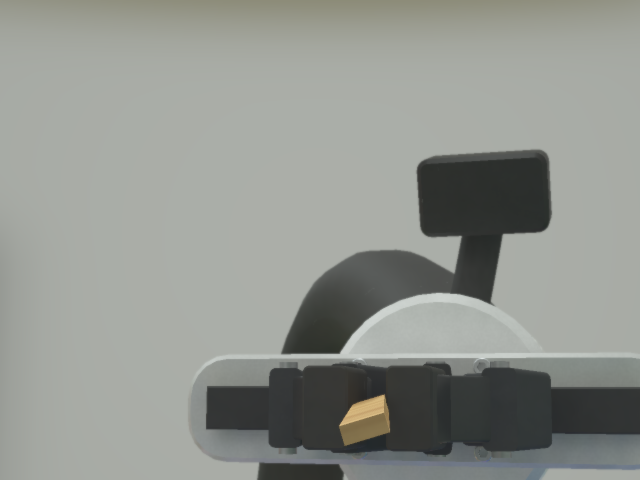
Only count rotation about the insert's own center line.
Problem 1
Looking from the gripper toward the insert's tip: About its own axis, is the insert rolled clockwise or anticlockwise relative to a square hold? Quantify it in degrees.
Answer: Clockwise, 17°
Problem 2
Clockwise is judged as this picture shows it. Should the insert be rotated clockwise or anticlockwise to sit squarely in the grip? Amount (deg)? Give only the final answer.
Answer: Clockwise, 17°
